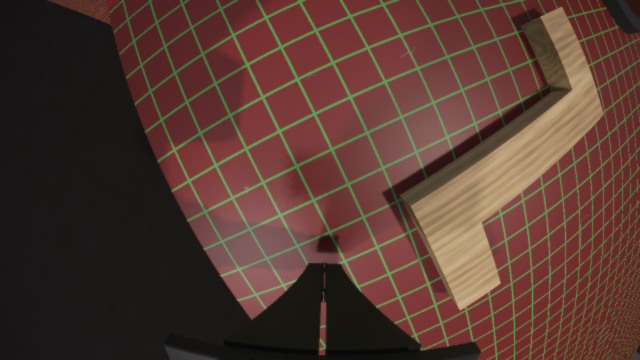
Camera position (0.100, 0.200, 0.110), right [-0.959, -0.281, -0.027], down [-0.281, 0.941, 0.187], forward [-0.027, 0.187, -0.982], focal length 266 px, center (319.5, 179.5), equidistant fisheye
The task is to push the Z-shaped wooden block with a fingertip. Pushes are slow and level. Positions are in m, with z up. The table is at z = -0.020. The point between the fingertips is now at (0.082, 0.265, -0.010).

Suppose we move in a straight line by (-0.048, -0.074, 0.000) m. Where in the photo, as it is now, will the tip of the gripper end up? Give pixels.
(459, 156)

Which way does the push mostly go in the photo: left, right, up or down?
right

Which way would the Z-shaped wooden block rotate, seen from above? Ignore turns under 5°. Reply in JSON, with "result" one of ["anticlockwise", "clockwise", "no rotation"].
{"result": "clockwise"}

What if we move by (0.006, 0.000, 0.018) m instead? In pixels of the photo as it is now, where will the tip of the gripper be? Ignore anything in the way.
(312, 282)
